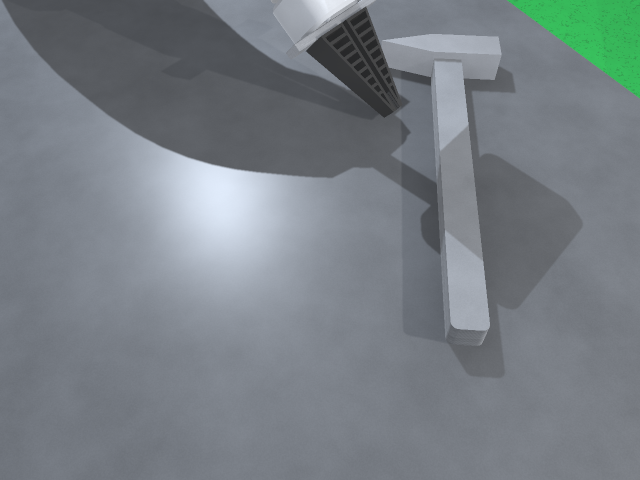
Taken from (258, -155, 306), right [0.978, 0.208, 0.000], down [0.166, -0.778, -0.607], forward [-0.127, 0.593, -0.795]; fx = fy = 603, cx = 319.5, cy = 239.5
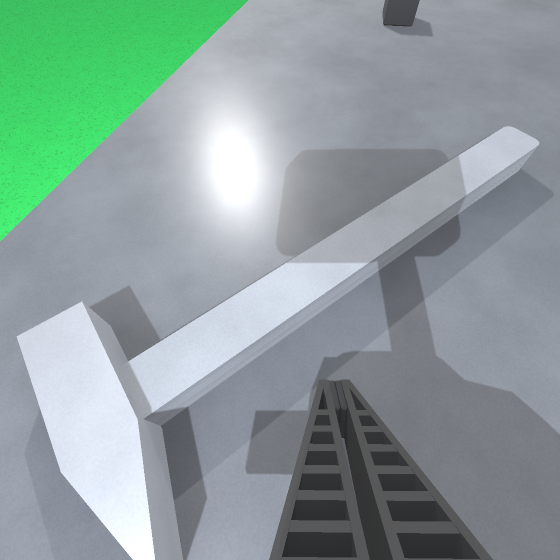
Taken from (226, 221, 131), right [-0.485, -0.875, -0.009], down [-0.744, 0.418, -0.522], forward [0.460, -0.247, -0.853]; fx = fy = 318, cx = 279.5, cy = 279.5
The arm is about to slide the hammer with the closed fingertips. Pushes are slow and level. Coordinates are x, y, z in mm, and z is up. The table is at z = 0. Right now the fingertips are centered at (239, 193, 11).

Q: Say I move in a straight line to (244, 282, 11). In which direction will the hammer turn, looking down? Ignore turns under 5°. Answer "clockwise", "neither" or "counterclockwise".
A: clockwise

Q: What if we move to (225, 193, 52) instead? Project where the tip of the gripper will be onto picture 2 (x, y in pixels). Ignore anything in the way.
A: (389, 408)

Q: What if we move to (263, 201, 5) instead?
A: (280, 354)
